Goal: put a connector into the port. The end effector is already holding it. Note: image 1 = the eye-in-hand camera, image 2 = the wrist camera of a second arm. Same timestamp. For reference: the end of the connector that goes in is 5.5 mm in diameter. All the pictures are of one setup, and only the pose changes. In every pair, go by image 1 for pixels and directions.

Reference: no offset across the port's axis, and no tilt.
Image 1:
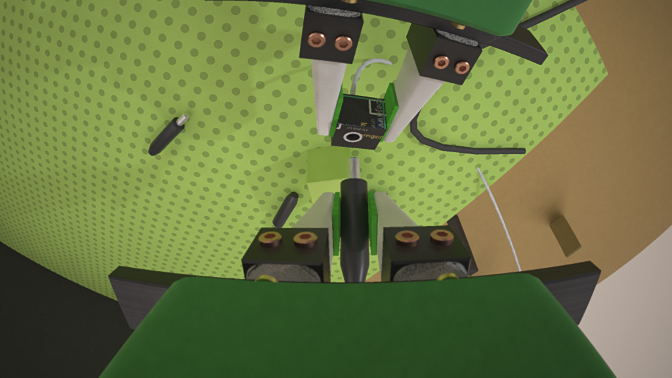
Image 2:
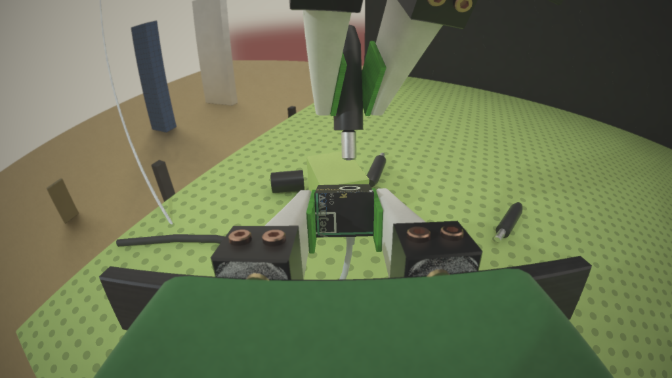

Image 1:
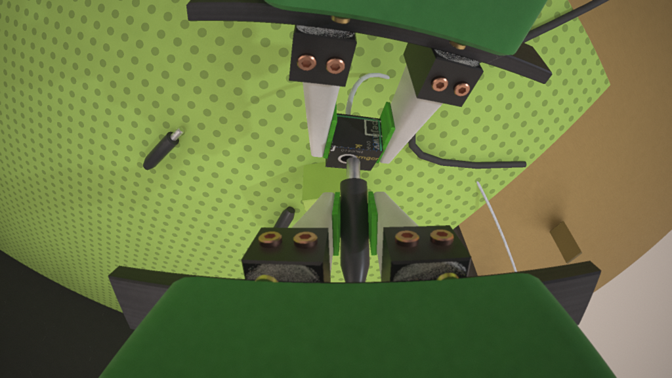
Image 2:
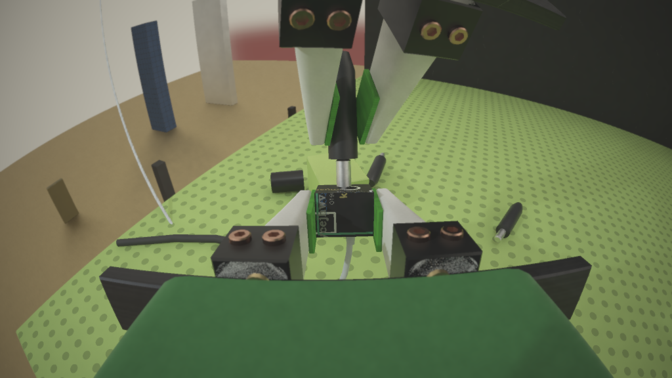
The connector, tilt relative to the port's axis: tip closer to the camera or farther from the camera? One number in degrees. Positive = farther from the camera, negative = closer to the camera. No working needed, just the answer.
-1
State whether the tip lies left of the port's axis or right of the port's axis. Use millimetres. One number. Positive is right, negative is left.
2.2
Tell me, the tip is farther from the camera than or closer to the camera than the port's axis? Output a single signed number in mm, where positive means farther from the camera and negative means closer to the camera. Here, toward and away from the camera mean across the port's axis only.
0.0
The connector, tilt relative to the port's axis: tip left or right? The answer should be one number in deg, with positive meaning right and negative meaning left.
0
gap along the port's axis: 0.2 mm

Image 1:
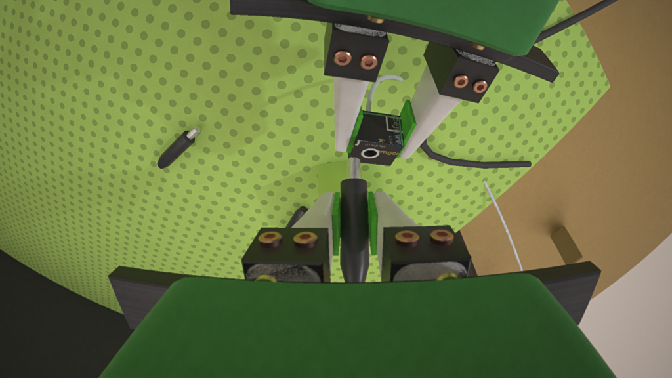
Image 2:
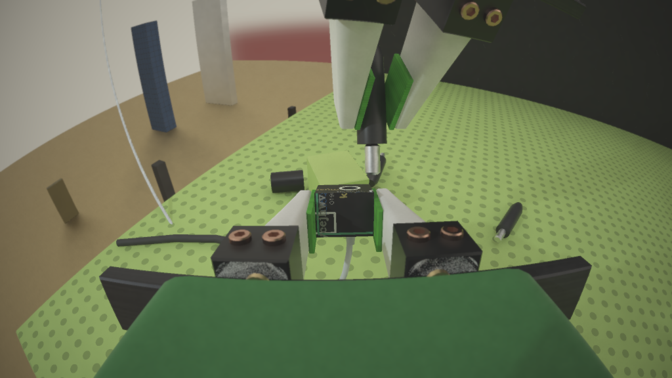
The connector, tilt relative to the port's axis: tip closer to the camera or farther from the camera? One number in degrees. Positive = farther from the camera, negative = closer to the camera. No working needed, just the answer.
-2
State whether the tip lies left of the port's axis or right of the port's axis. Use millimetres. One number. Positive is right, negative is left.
-7.2
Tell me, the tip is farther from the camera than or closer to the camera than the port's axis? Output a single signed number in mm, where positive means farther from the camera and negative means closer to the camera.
-5.0
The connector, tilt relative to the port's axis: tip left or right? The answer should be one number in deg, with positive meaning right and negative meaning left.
0
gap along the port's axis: 5.3 mm

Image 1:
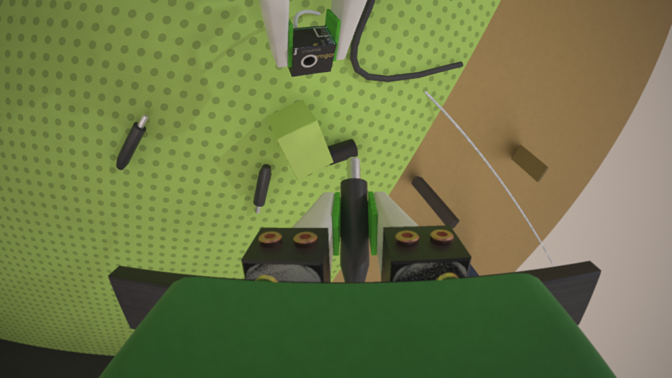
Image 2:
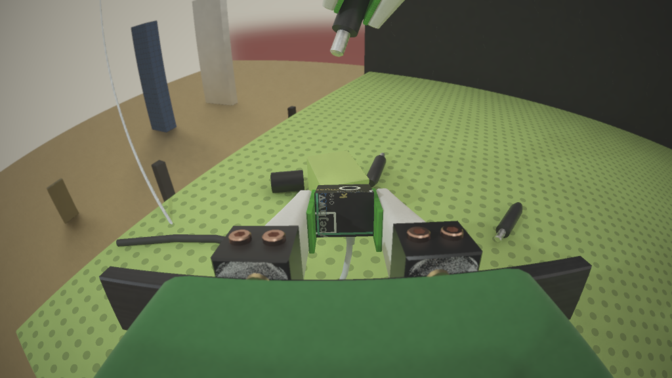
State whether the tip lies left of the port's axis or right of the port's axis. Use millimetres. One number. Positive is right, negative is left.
0.3
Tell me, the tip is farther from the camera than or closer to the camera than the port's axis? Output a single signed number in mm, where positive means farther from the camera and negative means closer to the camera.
9.1
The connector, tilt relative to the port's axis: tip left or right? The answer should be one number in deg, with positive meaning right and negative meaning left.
20
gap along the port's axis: 52.3 mm
